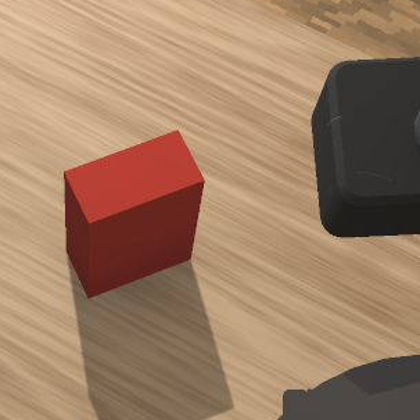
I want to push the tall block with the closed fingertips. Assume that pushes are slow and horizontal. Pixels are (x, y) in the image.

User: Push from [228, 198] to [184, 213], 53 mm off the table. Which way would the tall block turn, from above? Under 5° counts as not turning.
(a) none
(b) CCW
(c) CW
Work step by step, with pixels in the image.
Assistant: In the image, it goes mostly left.
The center of mass is at [131, 218]. Projected to the push's height, it's at [131, 206].
The push's line passes below the center of mass.
Pushing left, below the center of mass, turns it clockwise.
Answer: c
